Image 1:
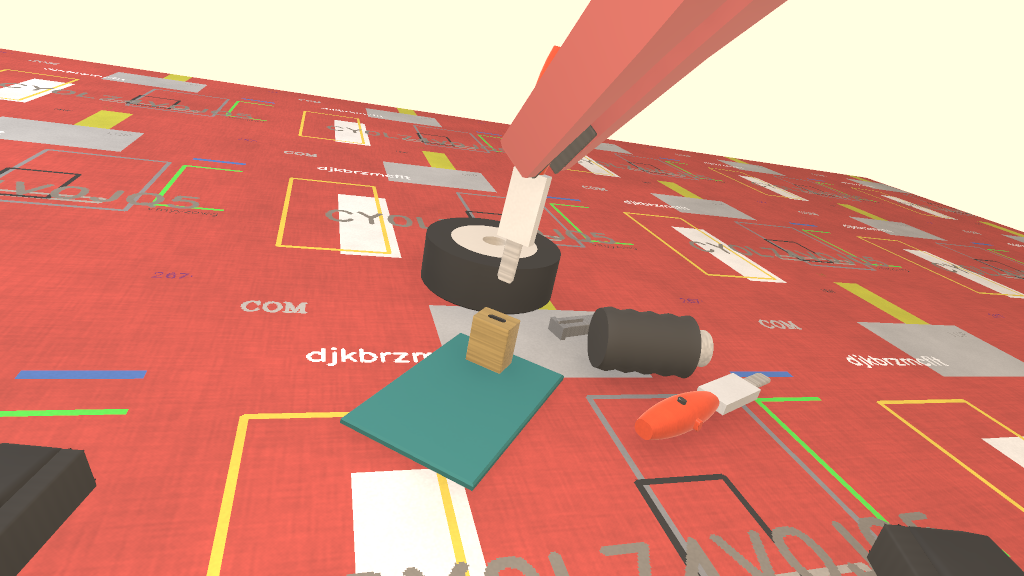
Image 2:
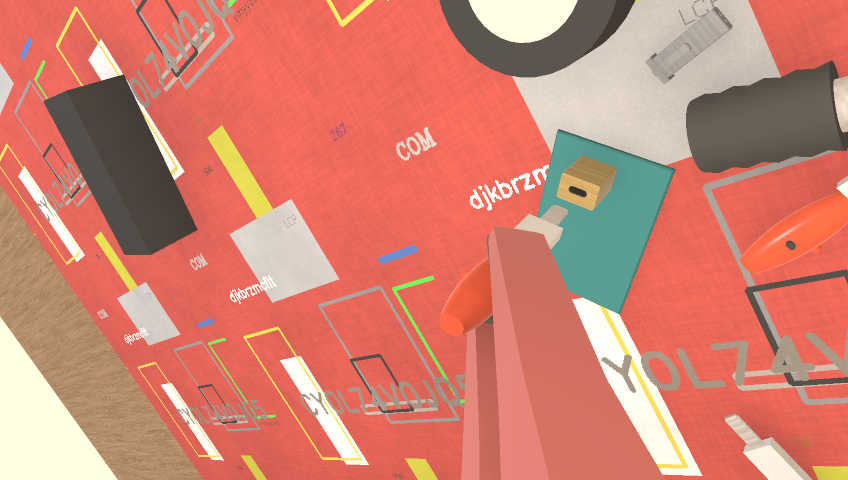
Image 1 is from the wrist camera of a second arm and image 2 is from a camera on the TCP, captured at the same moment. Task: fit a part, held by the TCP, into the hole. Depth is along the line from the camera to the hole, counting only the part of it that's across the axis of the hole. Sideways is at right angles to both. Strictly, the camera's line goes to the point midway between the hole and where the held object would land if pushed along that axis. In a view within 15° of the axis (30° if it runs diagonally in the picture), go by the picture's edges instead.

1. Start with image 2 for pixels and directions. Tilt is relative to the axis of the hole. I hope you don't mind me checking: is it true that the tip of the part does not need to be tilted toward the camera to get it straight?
No
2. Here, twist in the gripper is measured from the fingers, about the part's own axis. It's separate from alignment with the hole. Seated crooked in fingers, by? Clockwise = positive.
-9.6°
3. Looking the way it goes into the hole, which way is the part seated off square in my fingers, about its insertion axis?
Counterclockwise
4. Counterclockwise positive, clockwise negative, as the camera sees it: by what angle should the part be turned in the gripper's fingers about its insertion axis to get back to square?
-9.6°
